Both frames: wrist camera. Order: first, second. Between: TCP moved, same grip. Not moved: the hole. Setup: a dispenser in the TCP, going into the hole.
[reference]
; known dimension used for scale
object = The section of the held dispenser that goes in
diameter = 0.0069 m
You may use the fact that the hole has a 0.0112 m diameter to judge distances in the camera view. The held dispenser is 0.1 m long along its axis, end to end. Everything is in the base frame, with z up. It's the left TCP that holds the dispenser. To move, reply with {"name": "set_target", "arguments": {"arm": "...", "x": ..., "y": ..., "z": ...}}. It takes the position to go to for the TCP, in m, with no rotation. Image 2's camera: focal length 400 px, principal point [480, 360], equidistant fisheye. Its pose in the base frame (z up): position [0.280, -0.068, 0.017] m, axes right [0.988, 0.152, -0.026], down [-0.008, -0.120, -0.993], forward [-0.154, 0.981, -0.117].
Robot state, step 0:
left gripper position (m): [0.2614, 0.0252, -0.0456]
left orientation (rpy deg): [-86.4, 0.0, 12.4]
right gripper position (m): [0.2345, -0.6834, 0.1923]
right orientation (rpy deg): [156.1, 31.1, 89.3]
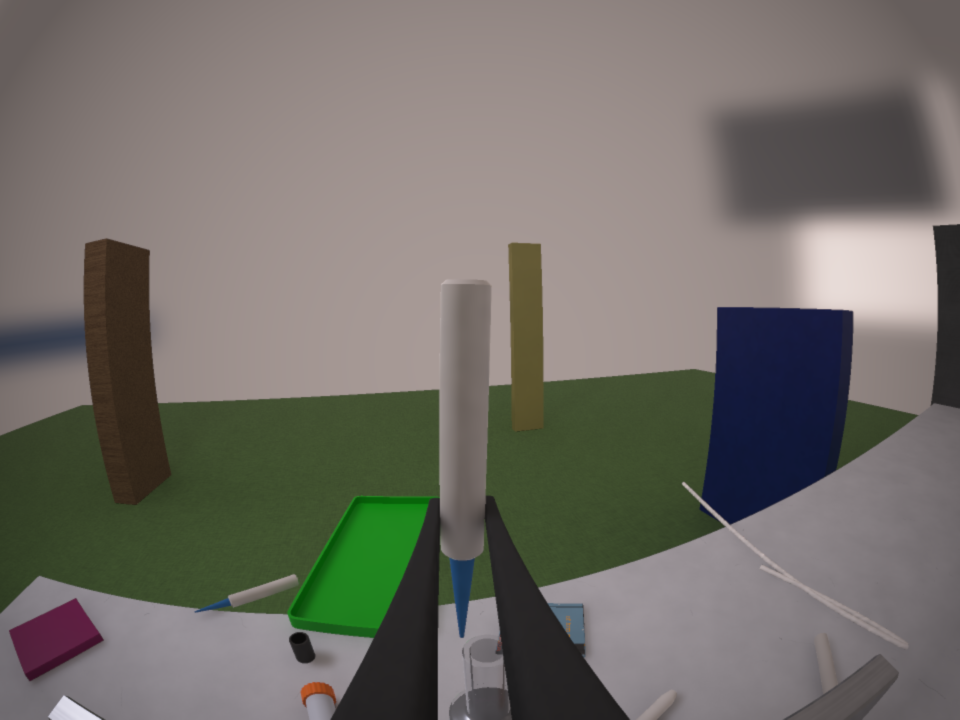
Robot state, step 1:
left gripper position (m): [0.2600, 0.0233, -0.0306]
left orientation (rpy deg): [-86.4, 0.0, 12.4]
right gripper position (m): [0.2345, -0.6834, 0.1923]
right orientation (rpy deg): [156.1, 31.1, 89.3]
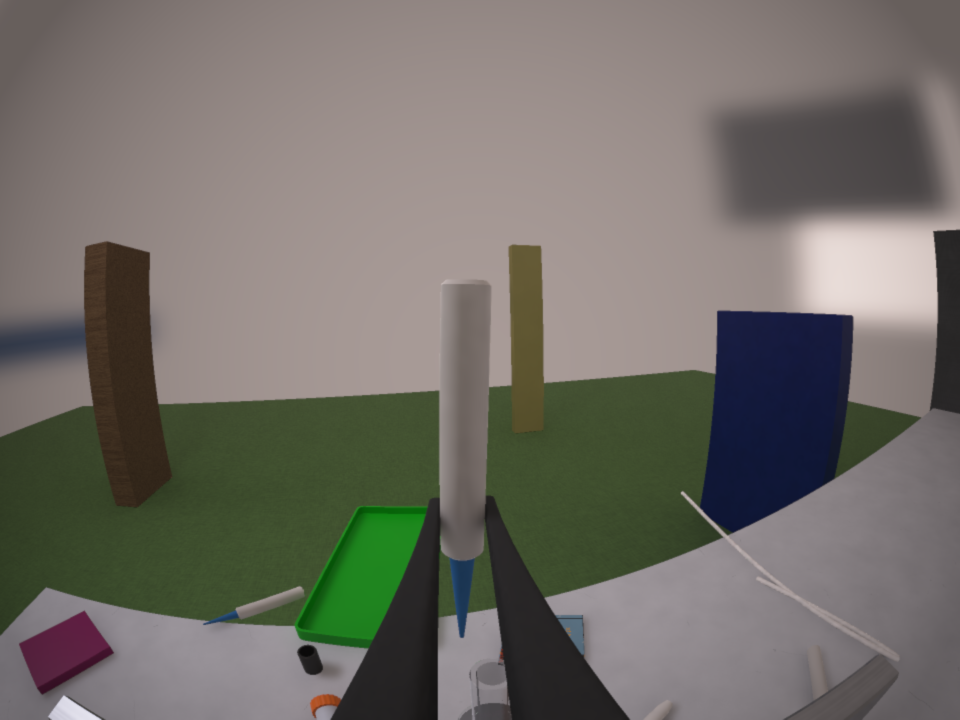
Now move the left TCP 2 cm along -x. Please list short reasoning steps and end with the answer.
Now at [0.2600, 0.0233, -0.0306]
Move by [-0.0200, 0.0000, 0.0000]
x: 0.2600 - 0.0200 = 0.2400
y: 0.0233 + 0.0000 = 0.0233
z: -0.0306 + 0.0000 = -0.0306
Answer: {"name": "set_target", "arguments": {"arm": "left", "x": 0.2400, "y": 0.0233, "z": -0.0306}}
